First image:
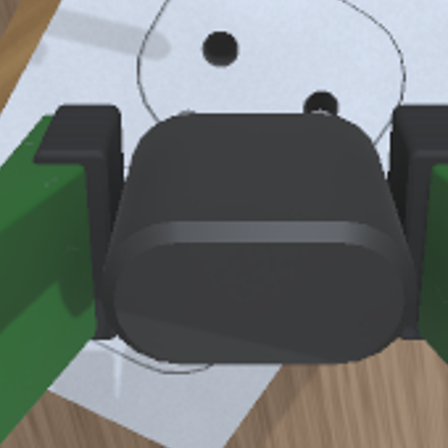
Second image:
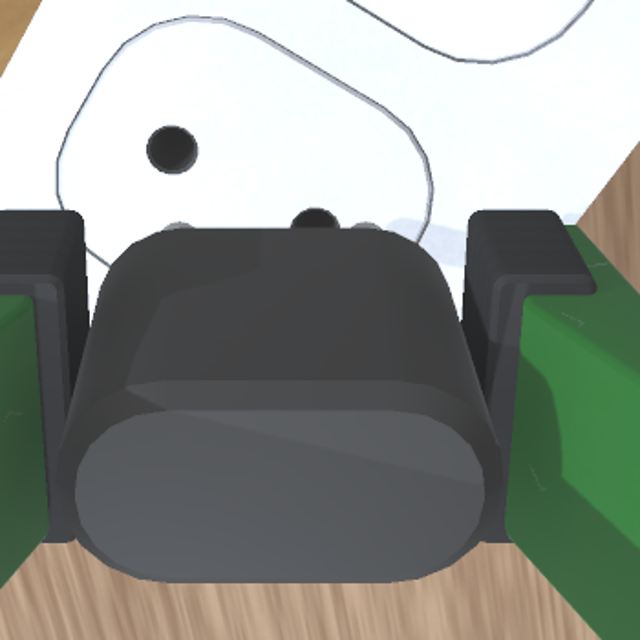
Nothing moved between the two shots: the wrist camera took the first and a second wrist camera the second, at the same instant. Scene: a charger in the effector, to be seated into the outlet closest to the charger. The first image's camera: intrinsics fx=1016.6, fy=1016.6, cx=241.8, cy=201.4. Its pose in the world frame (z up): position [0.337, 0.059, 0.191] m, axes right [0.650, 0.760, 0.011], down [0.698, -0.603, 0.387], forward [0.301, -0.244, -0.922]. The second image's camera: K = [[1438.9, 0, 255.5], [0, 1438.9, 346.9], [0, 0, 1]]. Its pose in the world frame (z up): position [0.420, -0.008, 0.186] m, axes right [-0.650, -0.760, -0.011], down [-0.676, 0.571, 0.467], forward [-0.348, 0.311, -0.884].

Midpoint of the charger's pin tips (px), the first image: [253, 122]
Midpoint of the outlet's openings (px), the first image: [271, 79]
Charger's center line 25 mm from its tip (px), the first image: [256, 195]
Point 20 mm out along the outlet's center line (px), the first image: [276, 117]
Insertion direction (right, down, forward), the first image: [-0.01, -0.39, 0.92]
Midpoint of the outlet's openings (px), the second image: [244, 191]
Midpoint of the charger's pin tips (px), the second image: [272, 239]
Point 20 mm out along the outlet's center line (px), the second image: [241, 264]
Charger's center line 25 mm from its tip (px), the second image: [275, 343]
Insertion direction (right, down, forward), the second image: [0.01, -0.47, 0.88]
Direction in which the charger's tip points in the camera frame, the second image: [0.00, -0.43, 0.90]
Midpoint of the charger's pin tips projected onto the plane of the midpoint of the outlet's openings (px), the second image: [272, 178]
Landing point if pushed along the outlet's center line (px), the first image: [251, 88]

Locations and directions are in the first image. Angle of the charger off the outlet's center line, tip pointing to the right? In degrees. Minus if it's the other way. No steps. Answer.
1

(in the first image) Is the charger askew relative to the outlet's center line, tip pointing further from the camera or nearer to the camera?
Nearer

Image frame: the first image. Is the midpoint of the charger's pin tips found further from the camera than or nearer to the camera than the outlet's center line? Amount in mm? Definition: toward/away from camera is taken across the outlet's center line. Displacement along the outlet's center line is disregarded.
Further, 1.2 mm

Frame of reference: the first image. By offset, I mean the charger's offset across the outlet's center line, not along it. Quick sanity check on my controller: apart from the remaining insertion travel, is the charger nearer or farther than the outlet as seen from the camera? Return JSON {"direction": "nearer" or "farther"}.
{"direction": "farther"}

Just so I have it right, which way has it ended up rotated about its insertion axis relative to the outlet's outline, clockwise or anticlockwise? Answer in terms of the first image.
Anticlockwise

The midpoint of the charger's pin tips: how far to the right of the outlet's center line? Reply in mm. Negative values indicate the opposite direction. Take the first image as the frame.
-3.3

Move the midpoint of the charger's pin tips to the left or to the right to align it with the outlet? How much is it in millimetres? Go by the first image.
Right, 3.3 mm
